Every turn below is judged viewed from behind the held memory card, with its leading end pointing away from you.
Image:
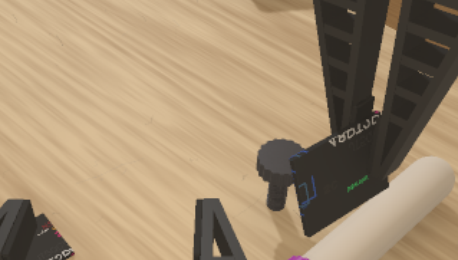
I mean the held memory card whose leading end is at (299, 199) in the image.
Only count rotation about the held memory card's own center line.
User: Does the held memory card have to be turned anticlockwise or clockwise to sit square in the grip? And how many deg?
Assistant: Anticlockwise, 17.9°
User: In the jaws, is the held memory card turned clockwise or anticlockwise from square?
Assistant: Clockwise
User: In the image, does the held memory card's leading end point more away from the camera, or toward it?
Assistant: Toward
